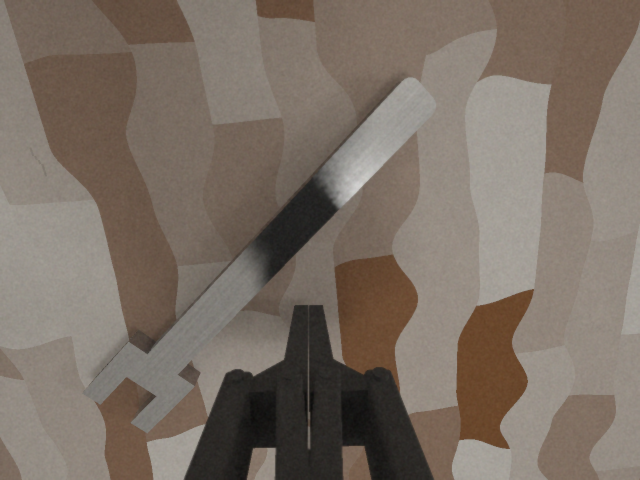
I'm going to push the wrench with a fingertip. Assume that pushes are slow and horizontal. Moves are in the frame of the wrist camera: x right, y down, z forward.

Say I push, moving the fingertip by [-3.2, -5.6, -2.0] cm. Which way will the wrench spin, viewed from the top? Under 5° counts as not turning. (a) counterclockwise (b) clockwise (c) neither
a

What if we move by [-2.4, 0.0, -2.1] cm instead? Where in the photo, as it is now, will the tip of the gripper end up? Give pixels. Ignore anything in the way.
[237, 341]

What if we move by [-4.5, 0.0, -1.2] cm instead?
[188, 334]

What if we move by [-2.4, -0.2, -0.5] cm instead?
[247, 325]
